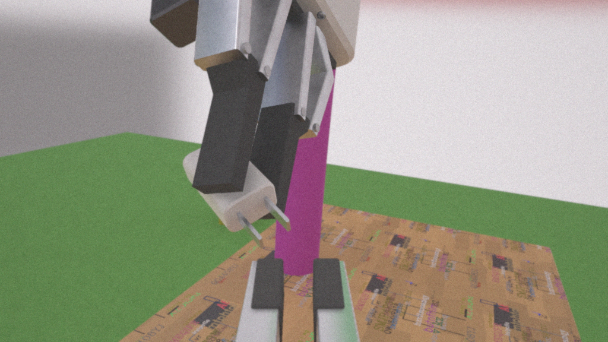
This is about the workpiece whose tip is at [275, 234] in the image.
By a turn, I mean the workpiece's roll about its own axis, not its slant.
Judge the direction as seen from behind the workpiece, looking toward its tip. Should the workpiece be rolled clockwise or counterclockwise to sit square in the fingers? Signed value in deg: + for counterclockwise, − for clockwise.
-28
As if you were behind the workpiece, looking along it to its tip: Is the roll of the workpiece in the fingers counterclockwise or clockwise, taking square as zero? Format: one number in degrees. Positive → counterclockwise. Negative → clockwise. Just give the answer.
28
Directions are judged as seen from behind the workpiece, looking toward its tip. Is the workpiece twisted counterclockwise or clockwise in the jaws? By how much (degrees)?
Counterclockwise, 28°
